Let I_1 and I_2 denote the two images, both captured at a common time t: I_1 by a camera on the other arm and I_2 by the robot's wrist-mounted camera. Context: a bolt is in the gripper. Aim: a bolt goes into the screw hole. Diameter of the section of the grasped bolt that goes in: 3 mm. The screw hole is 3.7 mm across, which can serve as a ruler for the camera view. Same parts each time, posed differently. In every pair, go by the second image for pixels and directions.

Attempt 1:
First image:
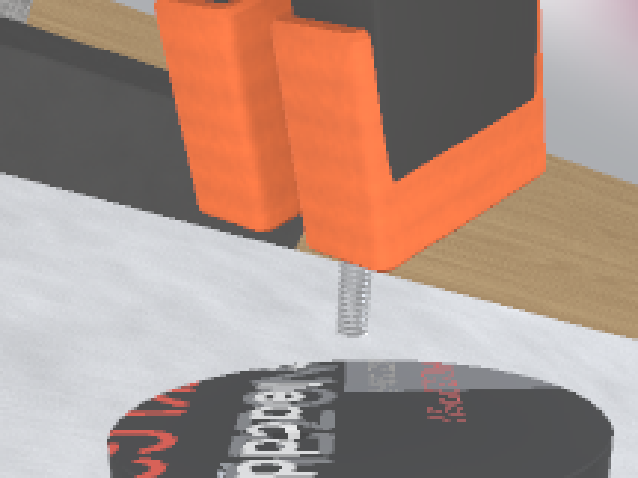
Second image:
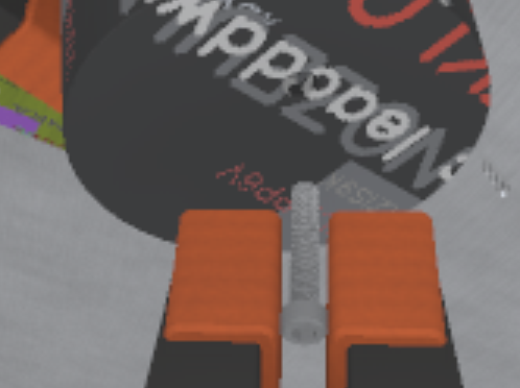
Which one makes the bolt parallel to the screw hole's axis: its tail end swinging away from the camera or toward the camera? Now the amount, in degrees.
Away, 2°
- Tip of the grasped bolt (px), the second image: (305, 190)

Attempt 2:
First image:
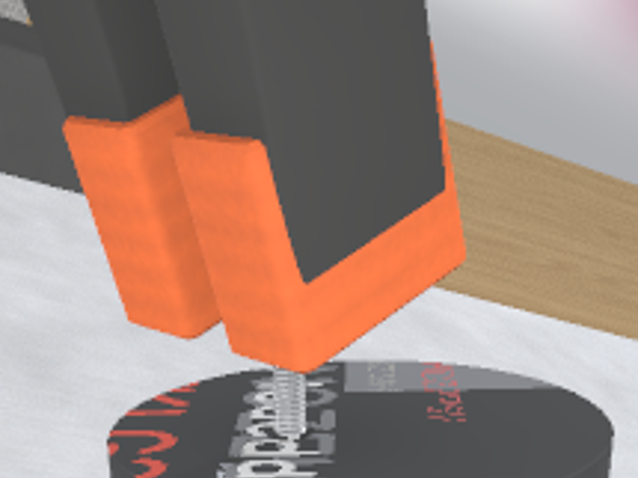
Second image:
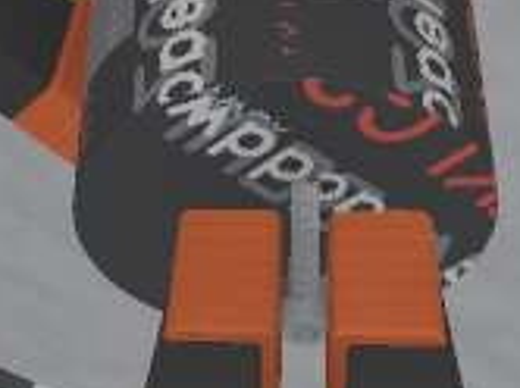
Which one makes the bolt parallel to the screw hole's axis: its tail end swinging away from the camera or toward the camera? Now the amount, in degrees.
Away, 2°
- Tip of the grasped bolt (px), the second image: (305, 190)

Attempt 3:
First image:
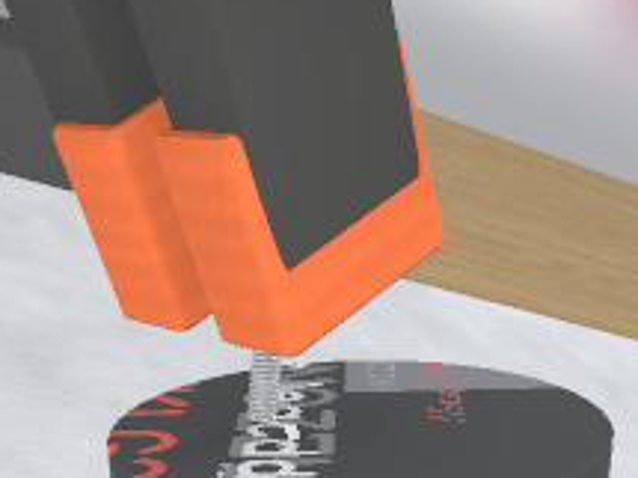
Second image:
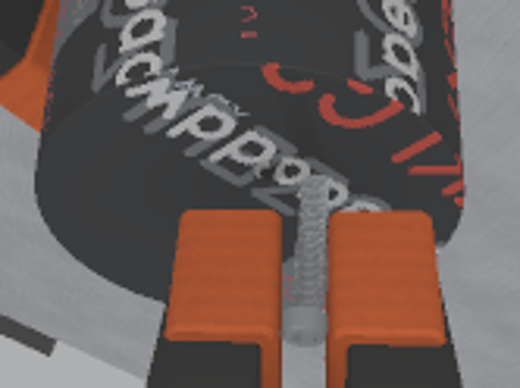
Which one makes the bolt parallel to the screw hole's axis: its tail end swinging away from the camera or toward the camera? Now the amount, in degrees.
Toward, 5°
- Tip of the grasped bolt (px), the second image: (316, 181)

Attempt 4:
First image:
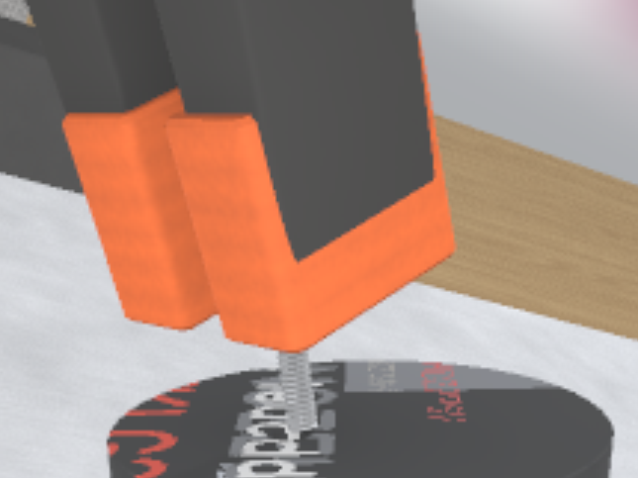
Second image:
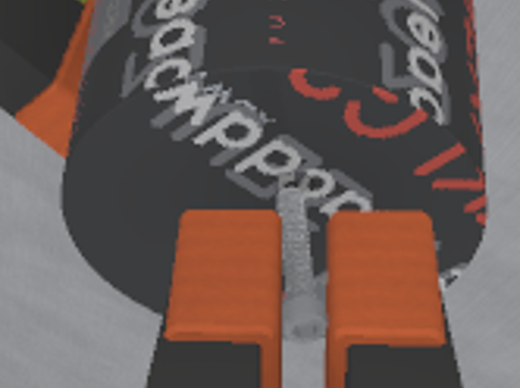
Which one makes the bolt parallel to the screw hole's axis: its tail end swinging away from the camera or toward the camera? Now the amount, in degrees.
Away, 3°
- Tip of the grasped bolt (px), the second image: (289, 195)

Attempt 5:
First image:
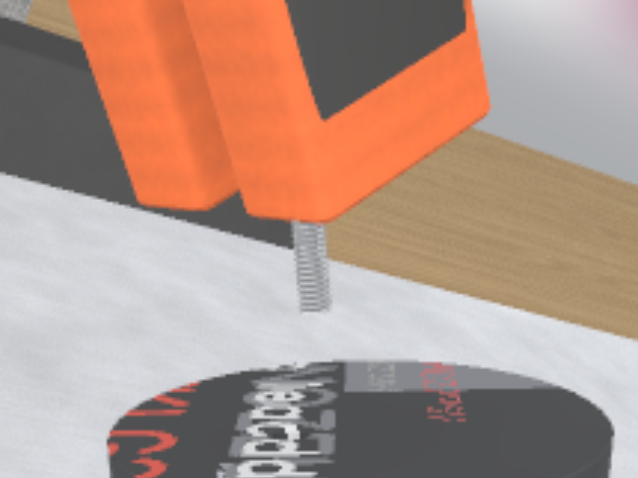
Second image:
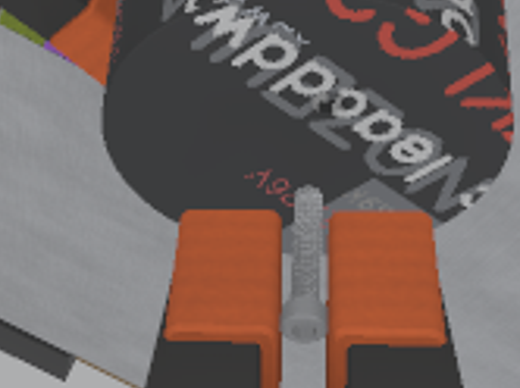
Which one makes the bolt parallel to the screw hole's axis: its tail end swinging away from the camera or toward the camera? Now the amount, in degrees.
Away, 6°
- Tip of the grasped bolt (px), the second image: (308, 195)
